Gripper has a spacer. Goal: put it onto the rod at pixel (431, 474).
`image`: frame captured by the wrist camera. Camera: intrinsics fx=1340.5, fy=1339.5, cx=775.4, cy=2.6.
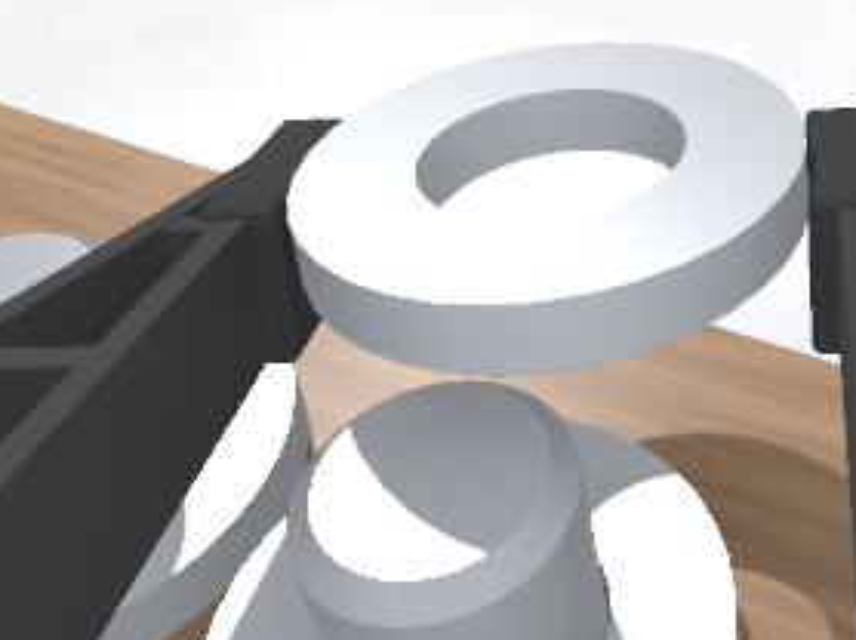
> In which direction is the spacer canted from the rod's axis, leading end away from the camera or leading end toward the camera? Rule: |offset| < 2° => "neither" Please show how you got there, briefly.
Leading end at (561, 216)
10 mm back along its center line: (546, 109)
If it were straight, that would be at (546, 119)
The difference has a component of 11.5 px away from the camera
At about 7.47 px/mm, that's 11.5 / 7.47 = 1.5 mm
Its top leans asin(1.5 / 10) = 9° that way, so its leading end points toward the camera
=> Toward
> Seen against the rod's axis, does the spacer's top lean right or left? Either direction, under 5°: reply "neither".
neither
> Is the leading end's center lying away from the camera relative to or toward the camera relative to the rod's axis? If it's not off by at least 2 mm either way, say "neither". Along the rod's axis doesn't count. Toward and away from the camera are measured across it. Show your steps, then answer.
Leading end at (561, 216), rod at (431, 474)
Gap along the axis ≈ 4.2 mm
Pushed straight on, it lands at (567, 254)
Its miss has a component of 177.9 px away from the camera
Scale that way ≈ 9.38 px/mm
Offset = 177.9 / 9.38 = 19.0 mm
=> Away
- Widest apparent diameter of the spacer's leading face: 510 px
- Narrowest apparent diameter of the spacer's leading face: 267 px
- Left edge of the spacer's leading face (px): (303, 271)
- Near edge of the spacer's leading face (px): (609, 365)
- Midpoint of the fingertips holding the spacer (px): (582, 182)
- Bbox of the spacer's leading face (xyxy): [304, 100, 809, 378]
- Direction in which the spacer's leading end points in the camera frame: [0.06, 0.92, 0.40]
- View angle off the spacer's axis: 59°
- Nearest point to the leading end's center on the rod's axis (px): (420, 433)
